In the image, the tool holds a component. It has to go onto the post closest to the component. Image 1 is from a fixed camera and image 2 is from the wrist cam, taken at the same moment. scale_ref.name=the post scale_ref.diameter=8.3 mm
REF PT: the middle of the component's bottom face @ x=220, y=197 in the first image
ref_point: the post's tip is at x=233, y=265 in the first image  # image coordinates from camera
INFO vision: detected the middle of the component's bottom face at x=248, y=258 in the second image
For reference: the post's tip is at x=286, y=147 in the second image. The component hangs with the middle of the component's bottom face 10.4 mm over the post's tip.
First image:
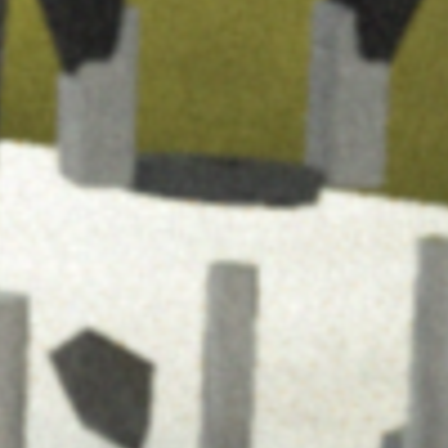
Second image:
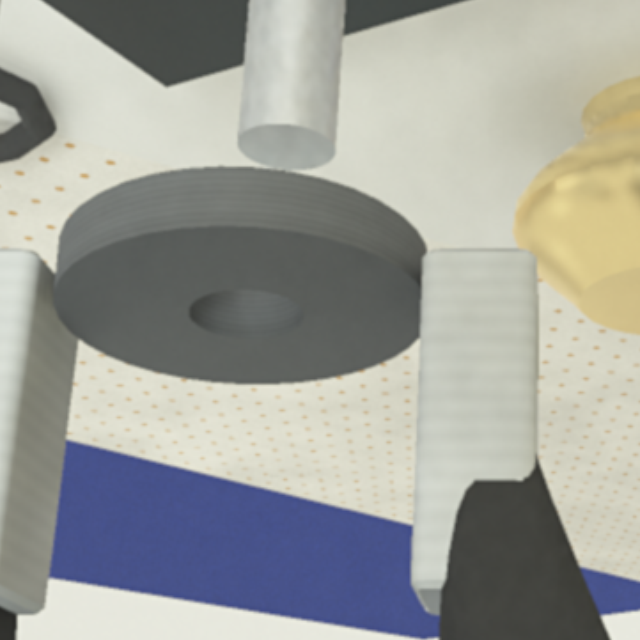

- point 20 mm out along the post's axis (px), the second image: x=270, y=367
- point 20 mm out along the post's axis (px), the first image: x=239, y=133
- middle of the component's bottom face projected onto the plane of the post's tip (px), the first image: x=217, y=265
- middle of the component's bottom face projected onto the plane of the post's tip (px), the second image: x=258, y=148
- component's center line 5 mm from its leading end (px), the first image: x=223, y=164
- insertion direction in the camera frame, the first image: [-0.05, 0.98, 0.18]

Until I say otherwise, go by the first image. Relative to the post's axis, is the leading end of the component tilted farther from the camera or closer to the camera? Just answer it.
closer

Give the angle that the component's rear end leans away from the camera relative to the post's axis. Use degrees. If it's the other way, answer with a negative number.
4.3

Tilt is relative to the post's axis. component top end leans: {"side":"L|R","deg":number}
{"side":"R","deg":2.0}

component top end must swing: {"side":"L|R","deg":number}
{"side":"L","deg":2.0}

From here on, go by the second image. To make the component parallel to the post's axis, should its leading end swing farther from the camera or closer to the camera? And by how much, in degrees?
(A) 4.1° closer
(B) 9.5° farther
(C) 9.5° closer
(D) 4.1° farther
A

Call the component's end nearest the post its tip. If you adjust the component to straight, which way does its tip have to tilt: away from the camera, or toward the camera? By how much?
Toward the camera, 4.1 degrees
